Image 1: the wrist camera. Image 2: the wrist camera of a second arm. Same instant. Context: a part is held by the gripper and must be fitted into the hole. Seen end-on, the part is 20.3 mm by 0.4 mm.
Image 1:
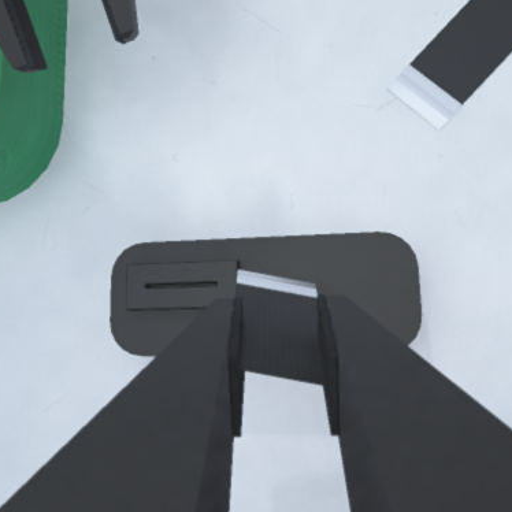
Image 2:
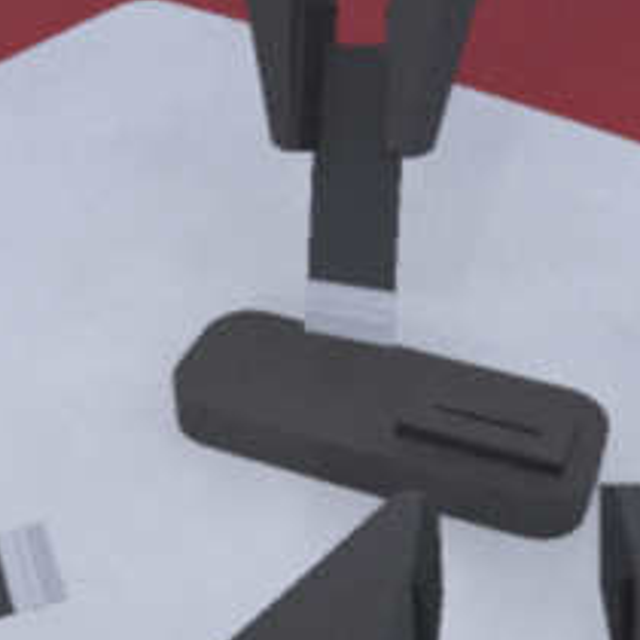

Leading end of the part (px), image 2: (347, 337)
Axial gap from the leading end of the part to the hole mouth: 11 mm
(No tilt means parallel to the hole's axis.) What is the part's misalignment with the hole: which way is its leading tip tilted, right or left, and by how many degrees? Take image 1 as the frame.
Left, 7.9 degrees
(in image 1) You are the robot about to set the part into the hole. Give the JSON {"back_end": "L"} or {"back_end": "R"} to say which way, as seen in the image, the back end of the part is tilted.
{"back_end": "R"}
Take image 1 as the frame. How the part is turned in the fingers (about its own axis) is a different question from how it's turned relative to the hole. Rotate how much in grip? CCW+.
+13.0°
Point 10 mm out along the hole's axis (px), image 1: (170, 281)
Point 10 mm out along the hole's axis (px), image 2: (492, 379)
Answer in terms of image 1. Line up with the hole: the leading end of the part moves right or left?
Left
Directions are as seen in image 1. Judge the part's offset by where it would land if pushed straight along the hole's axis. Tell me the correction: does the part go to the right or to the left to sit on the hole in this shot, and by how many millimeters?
To the left, 29 millimeters
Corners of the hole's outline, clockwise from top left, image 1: (145, 283), (216, 281), (216, 285), (145, 288)
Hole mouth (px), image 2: (488, 419)
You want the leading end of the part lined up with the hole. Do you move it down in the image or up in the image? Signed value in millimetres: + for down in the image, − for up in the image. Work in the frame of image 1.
0
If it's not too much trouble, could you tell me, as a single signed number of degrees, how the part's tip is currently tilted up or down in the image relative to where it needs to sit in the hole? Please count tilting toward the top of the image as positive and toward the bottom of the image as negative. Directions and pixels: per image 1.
+25.3°
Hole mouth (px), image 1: (180, 284)
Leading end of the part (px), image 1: (276, 277)
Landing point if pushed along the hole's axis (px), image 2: (347, 382)
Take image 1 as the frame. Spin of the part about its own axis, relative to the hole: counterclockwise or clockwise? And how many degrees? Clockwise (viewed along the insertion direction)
14.0° clockwise
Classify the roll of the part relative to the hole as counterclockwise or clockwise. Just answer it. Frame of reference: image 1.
Clockwise
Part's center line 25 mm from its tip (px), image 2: (353, 207)
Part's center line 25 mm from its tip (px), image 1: (277, 313)
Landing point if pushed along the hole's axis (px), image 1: (282, 281)
